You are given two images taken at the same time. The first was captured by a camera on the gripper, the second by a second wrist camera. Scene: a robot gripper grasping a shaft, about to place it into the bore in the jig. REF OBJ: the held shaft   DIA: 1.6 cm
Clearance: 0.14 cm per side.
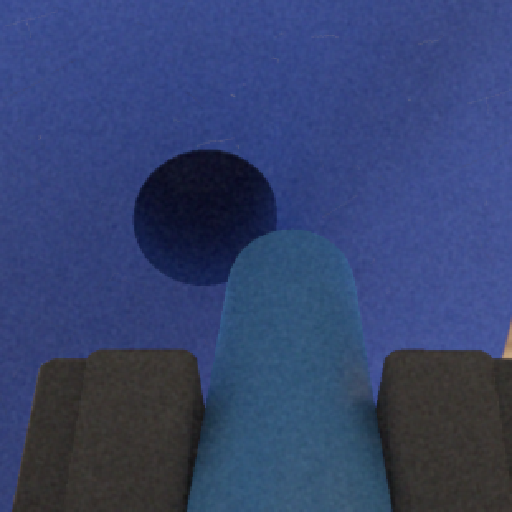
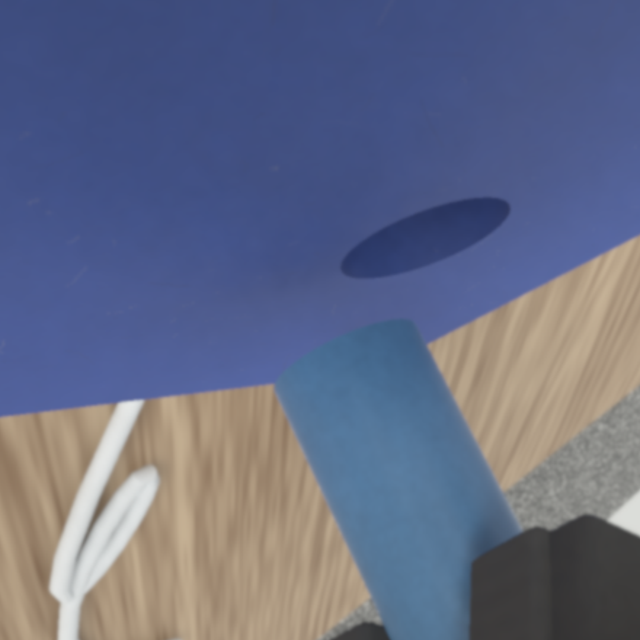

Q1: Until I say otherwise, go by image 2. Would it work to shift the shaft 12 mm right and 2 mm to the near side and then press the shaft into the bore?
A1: Not yet. Tilt the shaft's back end 6° left and 5° to the far side, pivoting on its tip. Then make that move, and push it straight in.
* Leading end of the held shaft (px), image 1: [291, 289]
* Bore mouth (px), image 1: [206, 218]
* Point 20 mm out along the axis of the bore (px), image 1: [213, 279]
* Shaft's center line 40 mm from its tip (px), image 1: [289, 483]
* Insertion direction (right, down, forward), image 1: [-0.15, -0.23, 0.96]
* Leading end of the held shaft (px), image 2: [347, 359]
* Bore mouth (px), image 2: [426, 240]
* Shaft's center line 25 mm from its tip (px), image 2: [455, 578]
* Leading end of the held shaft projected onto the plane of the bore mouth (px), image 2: [319, 285]
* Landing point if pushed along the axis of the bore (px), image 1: [283, 264]
